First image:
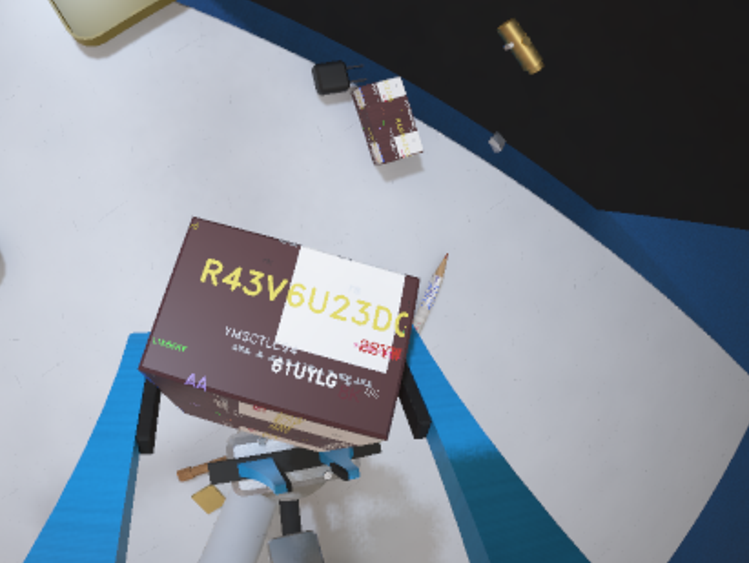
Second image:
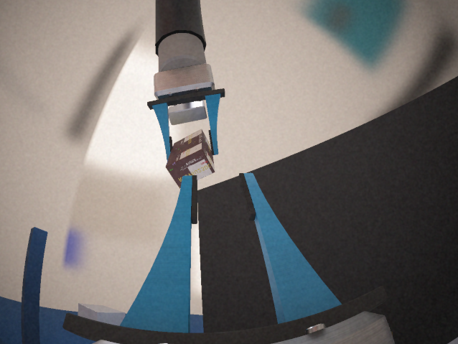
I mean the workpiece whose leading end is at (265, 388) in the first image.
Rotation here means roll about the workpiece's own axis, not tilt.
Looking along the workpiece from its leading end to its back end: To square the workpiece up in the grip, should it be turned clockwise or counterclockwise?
Clockwise
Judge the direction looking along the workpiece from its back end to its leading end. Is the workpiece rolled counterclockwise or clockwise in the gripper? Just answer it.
Clockwise
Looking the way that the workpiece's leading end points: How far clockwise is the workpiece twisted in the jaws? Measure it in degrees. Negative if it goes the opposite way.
+19
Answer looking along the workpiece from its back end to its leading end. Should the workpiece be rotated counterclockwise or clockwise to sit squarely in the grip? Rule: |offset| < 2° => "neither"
Counterclockwise
